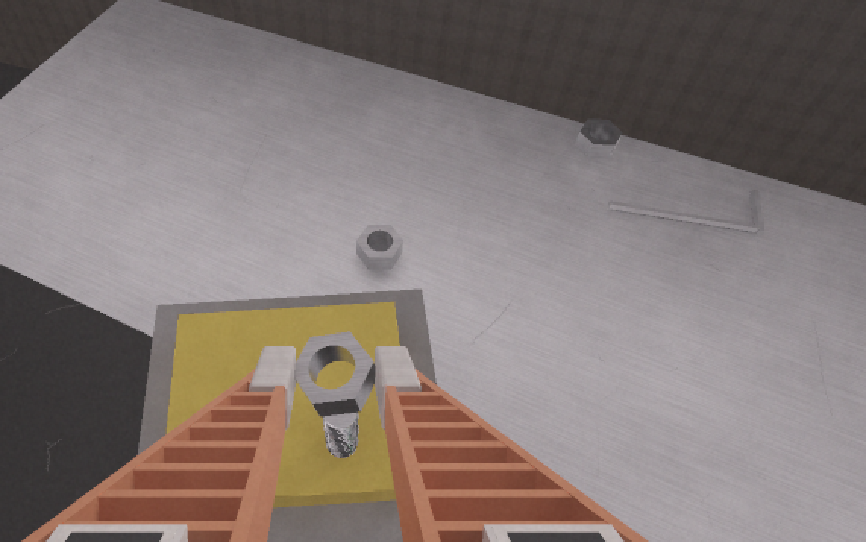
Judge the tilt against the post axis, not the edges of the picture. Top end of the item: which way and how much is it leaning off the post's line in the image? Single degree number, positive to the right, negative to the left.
-9°
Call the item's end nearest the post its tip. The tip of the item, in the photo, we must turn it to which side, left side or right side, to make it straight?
left
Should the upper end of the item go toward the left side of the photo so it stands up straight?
No
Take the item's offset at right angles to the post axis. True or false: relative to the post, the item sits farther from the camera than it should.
False
